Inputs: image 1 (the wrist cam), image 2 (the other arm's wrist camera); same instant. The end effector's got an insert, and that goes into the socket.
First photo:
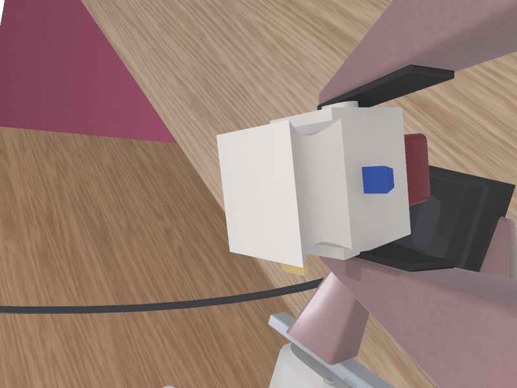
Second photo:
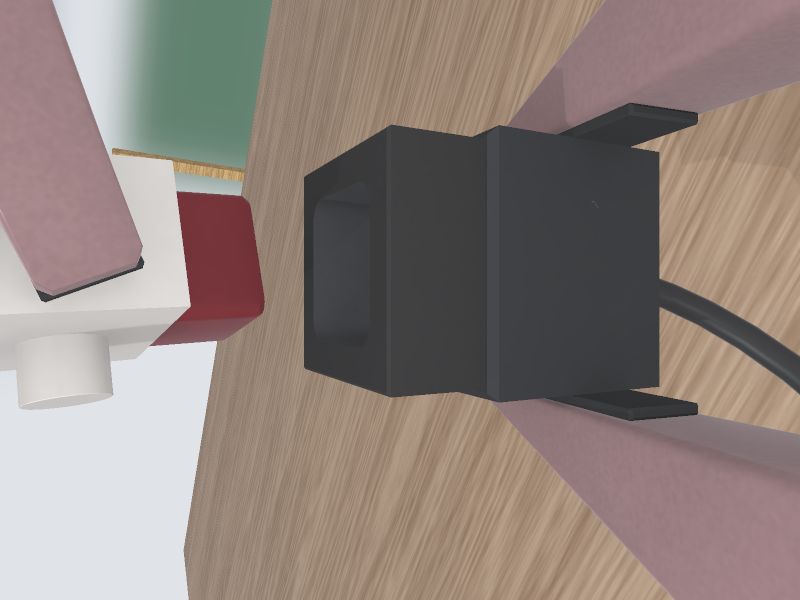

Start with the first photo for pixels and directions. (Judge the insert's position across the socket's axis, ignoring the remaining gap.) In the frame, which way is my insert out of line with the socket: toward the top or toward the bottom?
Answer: top
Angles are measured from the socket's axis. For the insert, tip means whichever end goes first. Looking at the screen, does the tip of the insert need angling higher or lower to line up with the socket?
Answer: Lower
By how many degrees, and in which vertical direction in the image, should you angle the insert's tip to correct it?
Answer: 8° down
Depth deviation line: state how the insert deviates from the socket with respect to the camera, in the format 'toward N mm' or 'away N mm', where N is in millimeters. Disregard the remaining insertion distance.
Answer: toward 4.9 mm
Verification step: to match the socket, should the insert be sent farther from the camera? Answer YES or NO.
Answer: YES
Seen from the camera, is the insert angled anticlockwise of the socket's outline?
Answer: Yes
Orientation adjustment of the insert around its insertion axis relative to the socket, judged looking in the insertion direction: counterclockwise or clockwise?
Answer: clockwise
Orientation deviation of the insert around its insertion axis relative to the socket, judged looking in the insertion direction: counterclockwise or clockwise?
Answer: counterclockwise
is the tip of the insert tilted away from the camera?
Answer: no
